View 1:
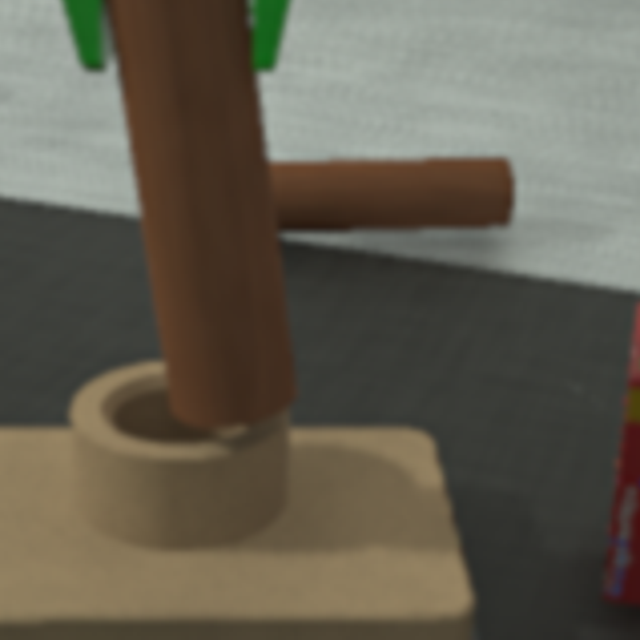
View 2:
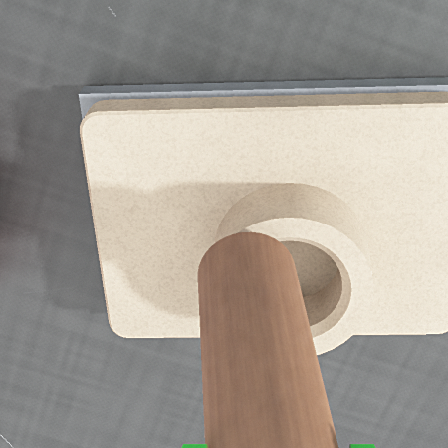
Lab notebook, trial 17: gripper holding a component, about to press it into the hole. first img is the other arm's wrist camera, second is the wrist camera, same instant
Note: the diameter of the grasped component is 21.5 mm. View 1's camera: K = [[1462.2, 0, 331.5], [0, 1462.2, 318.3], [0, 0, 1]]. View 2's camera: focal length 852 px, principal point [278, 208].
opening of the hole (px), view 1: [181, 406]
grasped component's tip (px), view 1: [234, 398]
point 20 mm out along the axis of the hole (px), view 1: [180, 301]
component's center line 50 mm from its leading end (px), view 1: [193, 113]
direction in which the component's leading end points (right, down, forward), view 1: [0.10, 0.91, 0.40]
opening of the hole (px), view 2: [290, 291]
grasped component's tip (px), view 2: [246, 275]
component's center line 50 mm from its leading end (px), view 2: [269, 431]
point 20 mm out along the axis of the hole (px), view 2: [288, 343]
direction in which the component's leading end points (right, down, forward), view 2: [-0.11, -0.46, 0.88]
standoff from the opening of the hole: 5.7 mm
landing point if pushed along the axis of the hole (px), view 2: [248, 261]
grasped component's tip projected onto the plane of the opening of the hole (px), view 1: [234, 428]
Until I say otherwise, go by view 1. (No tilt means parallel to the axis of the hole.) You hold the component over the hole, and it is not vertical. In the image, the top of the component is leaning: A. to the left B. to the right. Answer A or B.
A
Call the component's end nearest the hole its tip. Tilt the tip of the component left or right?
Left
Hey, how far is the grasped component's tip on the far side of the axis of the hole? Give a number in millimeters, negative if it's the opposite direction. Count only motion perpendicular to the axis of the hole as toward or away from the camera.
-8.2
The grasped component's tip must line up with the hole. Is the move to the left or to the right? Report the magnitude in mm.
left, 9.1 mm
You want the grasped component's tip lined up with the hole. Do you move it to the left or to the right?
left
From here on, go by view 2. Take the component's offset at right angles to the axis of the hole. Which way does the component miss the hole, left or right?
left
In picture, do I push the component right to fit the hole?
Yes
